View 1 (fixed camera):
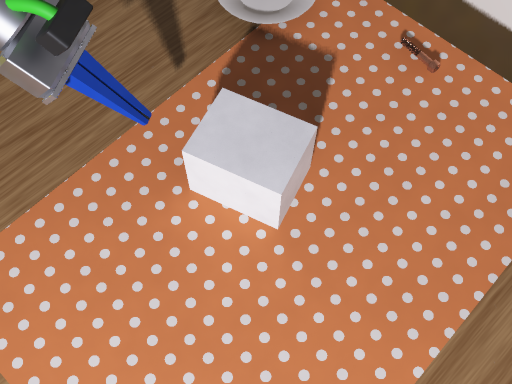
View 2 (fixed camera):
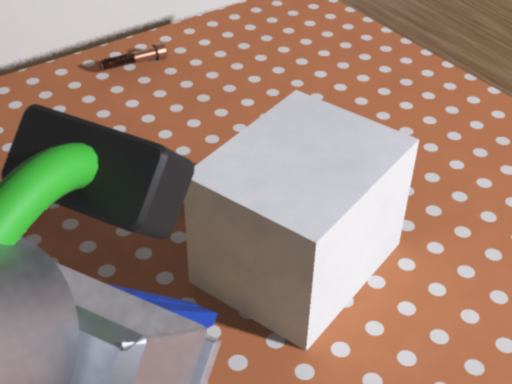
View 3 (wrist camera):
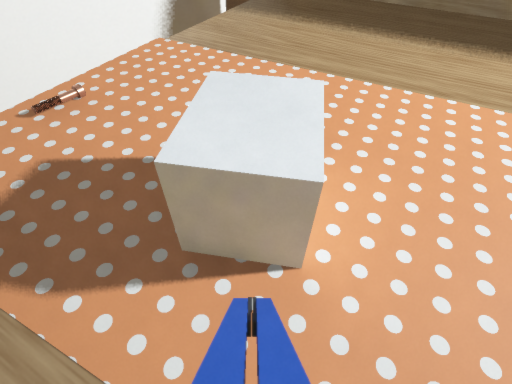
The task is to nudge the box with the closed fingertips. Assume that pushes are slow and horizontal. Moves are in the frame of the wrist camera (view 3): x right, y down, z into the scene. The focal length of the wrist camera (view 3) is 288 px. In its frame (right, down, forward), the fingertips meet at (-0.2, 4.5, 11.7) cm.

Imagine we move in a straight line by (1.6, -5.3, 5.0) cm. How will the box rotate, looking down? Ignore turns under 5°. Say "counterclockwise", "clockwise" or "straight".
counterclockwise

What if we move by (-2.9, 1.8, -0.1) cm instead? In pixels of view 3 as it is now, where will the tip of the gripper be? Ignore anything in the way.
(180, 350)

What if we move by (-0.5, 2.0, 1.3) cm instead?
(241, 337)

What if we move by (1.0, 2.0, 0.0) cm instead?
(276, 352)
